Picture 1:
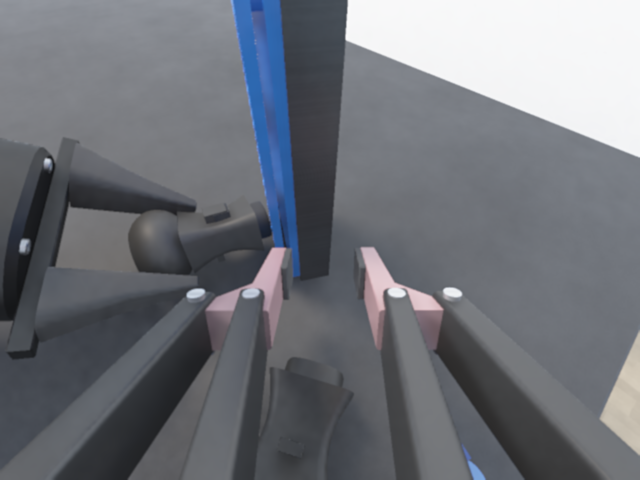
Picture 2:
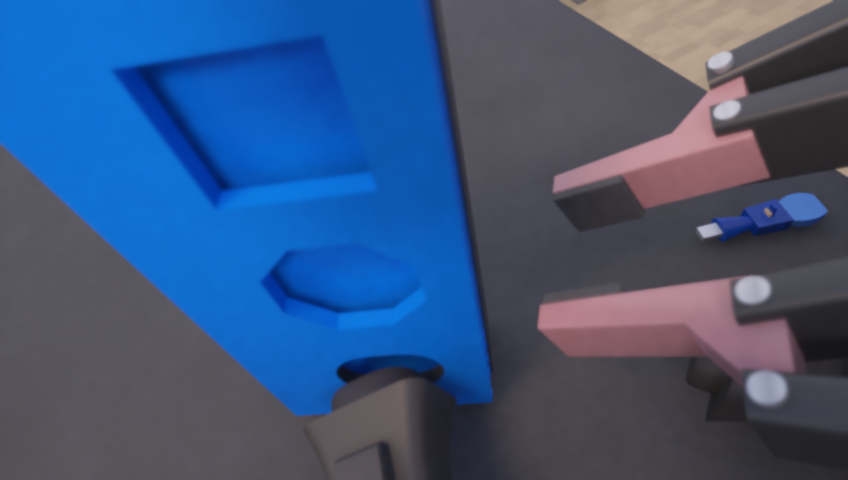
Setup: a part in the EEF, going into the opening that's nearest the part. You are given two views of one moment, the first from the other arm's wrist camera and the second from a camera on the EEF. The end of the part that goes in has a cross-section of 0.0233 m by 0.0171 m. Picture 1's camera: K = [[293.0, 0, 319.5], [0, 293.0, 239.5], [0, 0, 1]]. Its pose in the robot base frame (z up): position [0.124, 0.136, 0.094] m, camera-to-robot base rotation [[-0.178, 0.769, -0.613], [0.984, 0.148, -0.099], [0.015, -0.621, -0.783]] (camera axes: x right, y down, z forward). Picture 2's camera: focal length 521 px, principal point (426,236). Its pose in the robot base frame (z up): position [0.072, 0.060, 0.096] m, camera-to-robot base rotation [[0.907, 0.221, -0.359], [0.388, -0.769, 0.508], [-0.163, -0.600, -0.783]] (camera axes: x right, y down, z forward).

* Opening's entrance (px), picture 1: (270,218)
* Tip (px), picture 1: (265,218)
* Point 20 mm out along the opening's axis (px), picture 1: (230,224)
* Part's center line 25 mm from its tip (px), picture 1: (217,232)
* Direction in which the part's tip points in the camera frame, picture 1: [0.91, -0.30, 0.30]
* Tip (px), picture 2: (377,388)
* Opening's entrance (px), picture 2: (390,373)
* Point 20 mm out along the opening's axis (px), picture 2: (387,462)
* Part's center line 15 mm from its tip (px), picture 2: (387,452)
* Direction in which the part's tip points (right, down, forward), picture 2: [-0.20, -0.74, 0.64]
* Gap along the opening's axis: 2.3 mm
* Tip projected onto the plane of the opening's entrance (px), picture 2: (378,379)
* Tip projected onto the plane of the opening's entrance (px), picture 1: (269,217)

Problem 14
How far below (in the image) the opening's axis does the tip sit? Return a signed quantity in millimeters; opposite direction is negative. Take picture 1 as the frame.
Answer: -0.5

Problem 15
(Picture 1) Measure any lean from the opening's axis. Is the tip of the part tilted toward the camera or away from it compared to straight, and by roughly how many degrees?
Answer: Away from the camera, 9°

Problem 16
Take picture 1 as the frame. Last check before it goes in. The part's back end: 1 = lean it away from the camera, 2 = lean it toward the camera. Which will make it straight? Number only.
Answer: 1

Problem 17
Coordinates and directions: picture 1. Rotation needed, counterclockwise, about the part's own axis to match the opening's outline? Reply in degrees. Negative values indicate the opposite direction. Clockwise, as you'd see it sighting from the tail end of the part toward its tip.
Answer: -20

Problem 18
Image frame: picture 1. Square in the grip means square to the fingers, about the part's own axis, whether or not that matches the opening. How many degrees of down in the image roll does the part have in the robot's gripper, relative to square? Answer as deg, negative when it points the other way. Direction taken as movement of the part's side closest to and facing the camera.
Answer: -30

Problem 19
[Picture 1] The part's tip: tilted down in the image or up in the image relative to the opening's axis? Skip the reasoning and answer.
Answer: Up

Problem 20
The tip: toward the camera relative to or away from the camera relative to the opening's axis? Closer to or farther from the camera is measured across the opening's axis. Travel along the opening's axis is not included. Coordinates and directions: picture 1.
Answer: Away

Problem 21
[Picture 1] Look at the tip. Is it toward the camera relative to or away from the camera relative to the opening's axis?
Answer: Away

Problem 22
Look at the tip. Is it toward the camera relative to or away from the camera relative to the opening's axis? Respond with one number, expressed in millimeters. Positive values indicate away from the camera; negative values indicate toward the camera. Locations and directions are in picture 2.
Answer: +4.0

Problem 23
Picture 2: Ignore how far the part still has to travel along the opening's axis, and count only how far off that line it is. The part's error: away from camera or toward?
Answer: Away from the camera.
